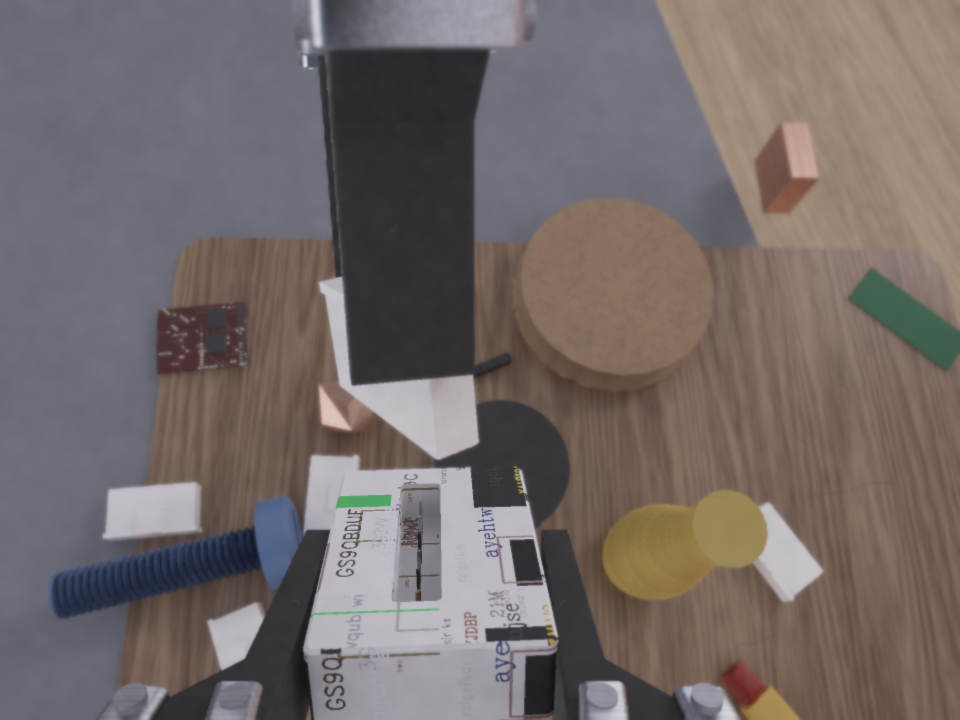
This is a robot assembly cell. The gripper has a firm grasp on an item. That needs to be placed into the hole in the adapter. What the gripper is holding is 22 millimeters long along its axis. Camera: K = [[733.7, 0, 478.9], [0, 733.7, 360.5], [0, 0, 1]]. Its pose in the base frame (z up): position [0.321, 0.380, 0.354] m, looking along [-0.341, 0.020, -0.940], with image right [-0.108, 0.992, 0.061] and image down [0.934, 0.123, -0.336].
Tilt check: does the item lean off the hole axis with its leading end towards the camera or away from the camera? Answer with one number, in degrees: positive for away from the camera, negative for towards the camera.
1
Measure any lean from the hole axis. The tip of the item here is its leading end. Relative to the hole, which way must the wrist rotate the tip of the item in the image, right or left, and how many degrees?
Left, 4 degrees
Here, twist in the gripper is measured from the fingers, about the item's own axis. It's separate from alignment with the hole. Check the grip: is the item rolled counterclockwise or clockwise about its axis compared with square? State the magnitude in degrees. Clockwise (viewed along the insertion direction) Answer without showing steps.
Counterclockwise, 21 deg
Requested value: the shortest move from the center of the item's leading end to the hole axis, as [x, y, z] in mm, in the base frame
[-0.1, 2.2, 0.3]
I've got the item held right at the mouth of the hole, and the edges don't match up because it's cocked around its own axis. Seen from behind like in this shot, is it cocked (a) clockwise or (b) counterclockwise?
b
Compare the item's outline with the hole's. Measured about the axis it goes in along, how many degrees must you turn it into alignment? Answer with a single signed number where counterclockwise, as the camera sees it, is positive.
-31 degrees
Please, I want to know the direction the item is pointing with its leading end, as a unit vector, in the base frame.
[0.72, 0.19, -0.67]
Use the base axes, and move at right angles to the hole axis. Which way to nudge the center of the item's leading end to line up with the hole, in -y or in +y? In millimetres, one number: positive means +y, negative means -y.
2.2
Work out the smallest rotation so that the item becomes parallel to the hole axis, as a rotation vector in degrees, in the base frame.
[-3, -2, -3]
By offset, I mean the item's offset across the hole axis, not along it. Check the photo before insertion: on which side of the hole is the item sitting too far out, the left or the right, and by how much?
The left, 2.1 mm
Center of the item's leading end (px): [402, 412]
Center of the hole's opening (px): [418, 535]
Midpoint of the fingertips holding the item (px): [394, 329]
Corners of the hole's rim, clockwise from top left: [400, 484], [440, 483], [441, 600], [391, 602]
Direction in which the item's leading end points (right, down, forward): [0.07, 0.92, 0.39]
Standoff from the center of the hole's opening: 26.8 mm
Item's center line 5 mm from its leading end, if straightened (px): [401, 387]
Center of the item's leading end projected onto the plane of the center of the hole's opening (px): [407, 534]
